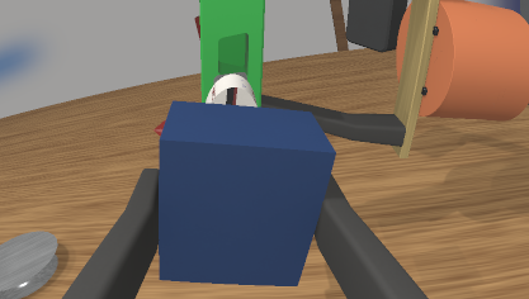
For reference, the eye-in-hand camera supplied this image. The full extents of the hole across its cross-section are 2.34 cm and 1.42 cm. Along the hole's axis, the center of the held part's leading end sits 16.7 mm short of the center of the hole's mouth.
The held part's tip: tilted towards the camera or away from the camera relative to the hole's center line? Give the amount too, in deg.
0.0°
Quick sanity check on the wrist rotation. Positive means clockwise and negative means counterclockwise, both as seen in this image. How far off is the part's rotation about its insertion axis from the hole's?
4.9°
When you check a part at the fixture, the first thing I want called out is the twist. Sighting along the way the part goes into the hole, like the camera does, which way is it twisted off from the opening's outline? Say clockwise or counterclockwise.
clockwise
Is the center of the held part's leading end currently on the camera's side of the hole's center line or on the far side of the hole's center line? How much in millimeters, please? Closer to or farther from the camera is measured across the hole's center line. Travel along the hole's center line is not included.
12.1 mm to the far side
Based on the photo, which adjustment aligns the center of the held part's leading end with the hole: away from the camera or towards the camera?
towards
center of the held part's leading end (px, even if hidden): [228, 94]
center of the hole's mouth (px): [233, 56]
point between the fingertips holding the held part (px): [236, 189]
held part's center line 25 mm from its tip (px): [230, 118]
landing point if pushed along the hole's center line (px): [227, 81]
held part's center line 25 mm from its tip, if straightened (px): [230, 118]
